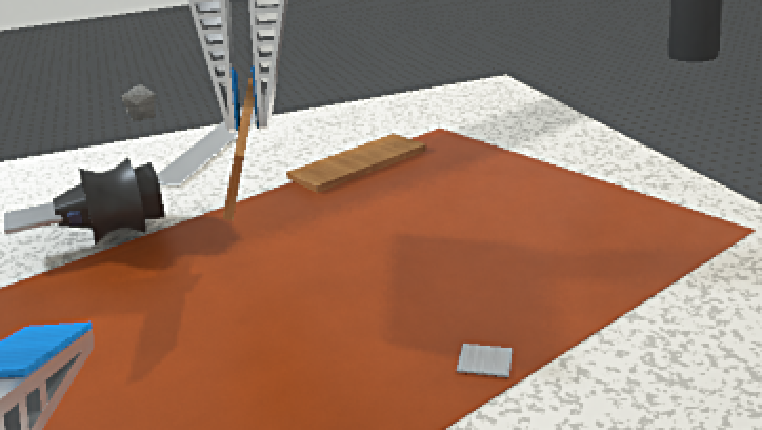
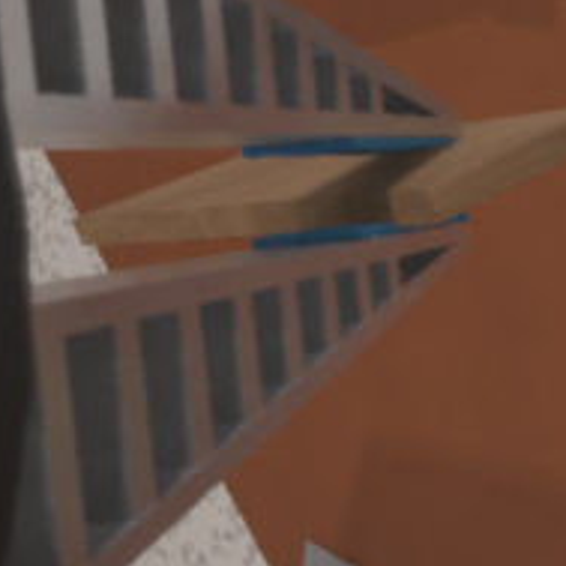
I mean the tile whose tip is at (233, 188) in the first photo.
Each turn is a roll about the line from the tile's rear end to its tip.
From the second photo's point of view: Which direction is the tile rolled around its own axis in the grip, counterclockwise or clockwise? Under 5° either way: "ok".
counterclockwise
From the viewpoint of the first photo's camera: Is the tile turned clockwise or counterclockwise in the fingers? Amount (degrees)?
17° clockwise
